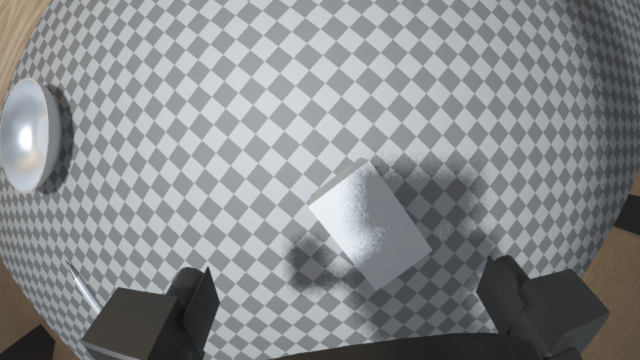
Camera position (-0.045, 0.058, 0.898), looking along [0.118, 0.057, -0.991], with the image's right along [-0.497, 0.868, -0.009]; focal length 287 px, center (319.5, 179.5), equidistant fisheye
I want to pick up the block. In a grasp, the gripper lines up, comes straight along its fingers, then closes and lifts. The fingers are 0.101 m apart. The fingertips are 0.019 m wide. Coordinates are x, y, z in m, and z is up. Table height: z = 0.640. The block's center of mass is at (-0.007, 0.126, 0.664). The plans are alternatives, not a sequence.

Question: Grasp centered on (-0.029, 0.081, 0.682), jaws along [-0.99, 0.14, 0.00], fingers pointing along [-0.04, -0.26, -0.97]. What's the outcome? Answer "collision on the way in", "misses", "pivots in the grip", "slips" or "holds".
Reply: slips

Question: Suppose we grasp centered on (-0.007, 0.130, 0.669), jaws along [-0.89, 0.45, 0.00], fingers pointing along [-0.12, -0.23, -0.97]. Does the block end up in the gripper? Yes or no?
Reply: Yes

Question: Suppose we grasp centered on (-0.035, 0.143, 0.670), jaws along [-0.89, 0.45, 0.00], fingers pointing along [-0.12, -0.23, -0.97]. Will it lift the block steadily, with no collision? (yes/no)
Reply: no
